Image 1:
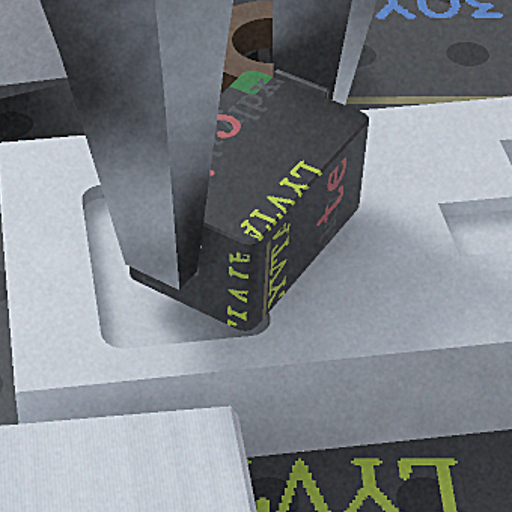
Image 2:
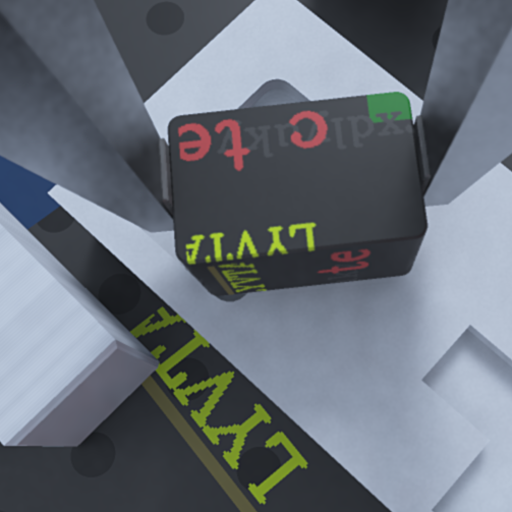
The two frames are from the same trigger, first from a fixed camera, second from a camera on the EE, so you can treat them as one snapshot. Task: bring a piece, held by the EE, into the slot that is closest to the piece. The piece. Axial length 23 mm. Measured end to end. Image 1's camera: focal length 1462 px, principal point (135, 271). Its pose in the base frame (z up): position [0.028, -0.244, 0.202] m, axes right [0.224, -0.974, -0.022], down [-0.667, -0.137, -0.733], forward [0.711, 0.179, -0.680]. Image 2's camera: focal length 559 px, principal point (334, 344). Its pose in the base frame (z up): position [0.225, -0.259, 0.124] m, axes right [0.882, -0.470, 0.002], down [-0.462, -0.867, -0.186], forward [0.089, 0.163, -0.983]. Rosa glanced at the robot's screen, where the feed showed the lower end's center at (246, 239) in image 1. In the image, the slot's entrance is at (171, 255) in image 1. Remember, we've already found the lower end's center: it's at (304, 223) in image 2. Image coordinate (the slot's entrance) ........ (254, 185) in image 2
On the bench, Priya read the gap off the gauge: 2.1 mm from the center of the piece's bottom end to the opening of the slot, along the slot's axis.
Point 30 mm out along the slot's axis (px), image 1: (170, 135)
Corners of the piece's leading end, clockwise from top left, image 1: (245, 156), (360, 204), (248, 334), (127, 276)
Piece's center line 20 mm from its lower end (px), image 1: (250, 162)
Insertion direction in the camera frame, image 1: [0.02, 0.73, 0.68]
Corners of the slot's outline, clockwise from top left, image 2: (126, 215), (275, 71), (379, 157), (230, 310)
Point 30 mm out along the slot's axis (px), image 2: (229, 104)
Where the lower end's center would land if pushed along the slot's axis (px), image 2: (304, 227)
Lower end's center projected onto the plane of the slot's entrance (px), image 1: (246, 247)

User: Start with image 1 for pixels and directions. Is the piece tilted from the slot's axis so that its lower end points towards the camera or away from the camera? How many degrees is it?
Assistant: Away, 2°

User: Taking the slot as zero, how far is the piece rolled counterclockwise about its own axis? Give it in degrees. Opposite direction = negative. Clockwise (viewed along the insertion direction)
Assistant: -42

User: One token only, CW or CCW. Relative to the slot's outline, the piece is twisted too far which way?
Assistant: CW

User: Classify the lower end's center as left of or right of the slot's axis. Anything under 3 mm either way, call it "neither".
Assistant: Right

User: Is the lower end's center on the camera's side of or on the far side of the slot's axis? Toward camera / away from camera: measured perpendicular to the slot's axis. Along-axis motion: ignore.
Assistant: Far side

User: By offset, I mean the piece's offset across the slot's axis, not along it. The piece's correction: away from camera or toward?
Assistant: Toward the camera.

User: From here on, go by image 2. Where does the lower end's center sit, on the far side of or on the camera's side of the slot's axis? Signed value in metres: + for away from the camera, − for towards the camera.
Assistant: -0.0121
